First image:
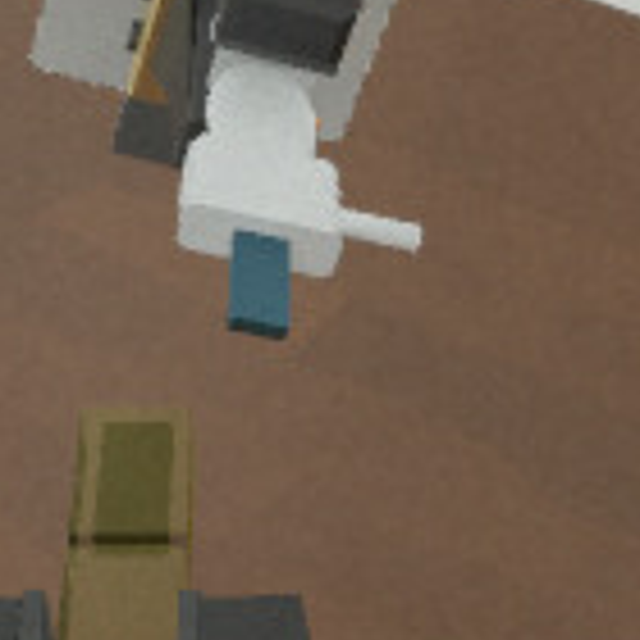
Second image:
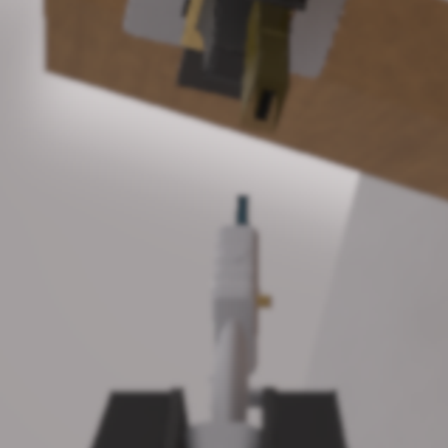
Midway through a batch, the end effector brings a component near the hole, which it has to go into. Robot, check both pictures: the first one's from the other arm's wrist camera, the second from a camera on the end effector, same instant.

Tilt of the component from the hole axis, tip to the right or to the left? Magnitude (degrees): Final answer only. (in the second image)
0 degrees
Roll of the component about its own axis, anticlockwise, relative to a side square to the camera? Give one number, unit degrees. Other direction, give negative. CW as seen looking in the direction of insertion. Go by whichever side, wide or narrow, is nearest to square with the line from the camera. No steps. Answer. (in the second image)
5
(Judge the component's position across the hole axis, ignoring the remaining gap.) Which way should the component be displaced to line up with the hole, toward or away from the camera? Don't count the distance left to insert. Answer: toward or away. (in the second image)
toward
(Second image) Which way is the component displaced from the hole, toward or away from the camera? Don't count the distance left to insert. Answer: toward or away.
away
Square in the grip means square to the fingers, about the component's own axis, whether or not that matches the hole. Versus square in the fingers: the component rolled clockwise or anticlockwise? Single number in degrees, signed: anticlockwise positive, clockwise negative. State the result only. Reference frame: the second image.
-2
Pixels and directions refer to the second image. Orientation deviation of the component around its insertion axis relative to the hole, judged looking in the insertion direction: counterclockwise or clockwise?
counterclockwise
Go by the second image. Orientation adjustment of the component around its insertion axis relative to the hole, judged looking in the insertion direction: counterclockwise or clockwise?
clockwise
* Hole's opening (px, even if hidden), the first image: (138, 430)
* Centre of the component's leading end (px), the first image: (258, 329)
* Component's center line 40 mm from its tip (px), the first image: (262, 79)
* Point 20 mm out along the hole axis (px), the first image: (150, 272)
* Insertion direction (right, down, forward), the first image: [-0.02, 0.60, -0.80]
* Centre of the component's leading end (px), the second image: (243, 208)
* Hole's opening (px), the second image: (264, 105)
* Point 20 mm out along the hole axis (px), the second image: (260, 192)
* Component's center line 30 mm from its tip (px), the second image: (231, 377)
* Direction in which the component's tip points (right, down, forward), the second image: [0.03, -0.61, 0.79]
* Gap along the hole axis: 11.9 mm
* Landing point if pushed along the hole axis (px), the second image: (247, 157)
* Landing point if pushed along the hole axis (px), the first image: (259, 427)
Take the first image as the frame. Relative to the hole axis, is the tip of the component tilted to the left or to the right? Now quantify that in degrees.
Left, 1 degree
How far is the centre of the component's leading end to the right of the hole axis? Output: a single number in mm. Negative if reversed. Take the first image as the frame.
9.1
